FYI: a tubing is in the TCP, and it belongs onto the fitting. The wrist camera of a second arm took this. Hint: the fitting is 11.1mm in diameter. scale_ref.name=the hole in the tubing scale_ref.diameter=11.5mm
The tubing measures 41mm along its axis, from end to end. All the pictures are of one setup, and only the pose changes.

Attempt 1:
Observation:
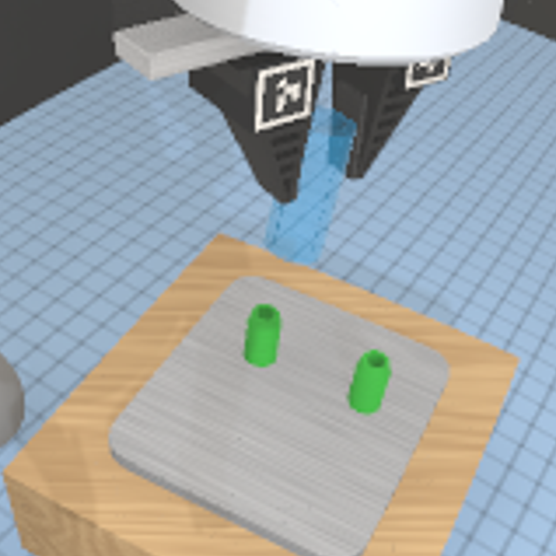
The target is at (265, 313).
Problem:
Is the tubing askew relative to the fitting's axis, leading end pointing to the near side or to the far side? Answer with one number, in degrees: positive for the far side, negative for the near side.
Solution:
-4
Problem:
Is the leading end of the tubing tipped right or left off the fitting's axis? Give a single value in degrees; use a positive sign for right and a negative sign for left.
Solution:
-5
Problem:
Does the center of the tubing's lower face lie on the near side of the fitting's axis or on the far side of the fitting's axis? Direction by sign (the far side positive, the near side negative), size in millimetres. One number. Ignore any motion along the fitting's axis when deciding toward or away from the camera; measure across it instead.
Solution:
3.5
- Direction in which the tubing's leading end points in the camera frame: [-0.12, 0.65, 0.75]

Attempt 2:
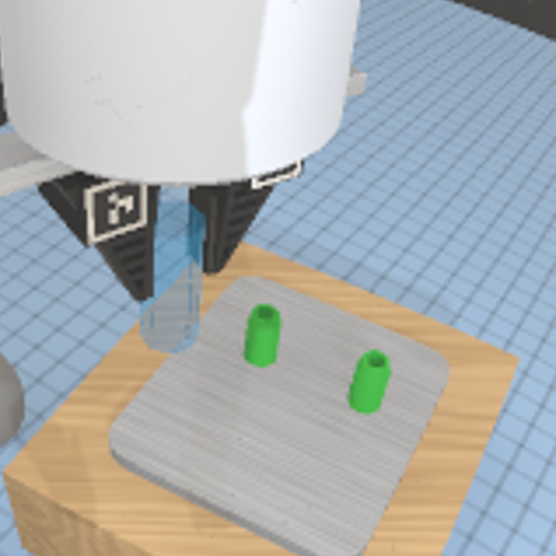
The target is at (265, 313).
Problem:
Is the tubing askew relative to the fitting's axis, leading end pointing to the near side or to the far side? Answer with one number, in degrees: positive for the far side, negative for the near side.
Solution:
0
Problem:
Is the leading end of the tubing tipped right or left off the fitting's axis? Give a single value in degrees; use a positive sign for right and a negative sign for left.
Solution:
0
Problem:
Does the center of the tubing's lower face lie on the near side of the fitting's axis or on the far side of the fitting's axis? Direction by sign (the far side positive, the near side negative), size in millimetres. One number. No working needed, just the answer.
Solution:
-12.8
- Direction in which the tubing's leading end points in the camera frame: [-0.03, 0.61, 0.79]

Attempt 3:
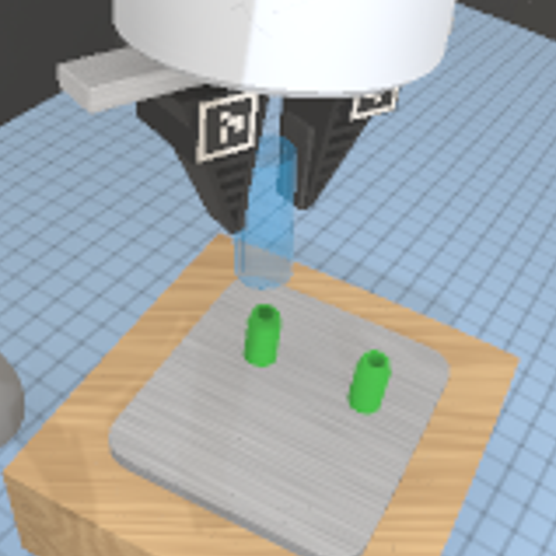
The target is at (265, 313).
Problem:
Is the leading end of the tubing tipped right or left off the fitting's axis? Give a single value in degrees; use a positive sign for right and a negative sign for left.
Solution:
6
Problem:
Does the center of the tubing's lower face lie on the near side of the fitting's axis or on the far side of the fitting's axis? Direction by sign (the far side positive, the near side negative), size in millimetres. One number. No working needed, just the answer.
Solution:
0.8
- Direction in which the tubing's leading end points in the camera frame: [0.07, 0.62, 0.78]
